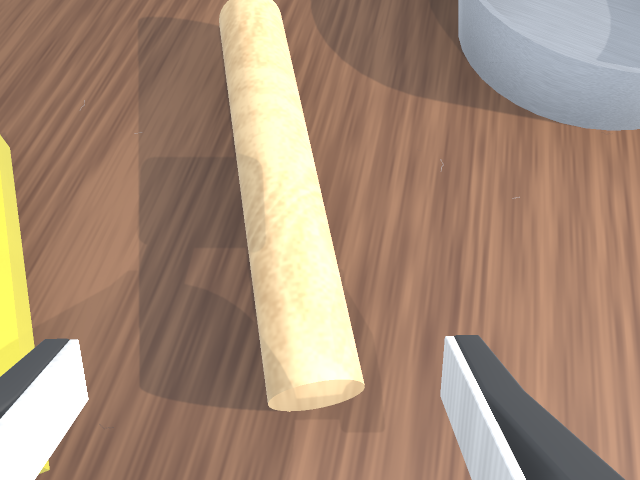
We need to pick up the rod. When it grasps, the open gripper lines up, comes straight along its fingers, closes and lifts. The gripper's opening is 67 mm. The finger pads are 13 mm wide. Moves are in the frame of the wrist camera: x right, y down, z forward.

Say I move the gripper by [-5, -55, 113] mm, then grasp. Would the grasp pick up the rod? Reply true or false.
false

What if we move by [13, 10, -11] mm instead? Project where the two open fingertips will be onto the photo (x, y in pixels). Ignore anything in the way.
[134, 447] and [535, 442]

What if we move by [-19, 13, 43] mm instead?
[84, 379] and [334, 377]
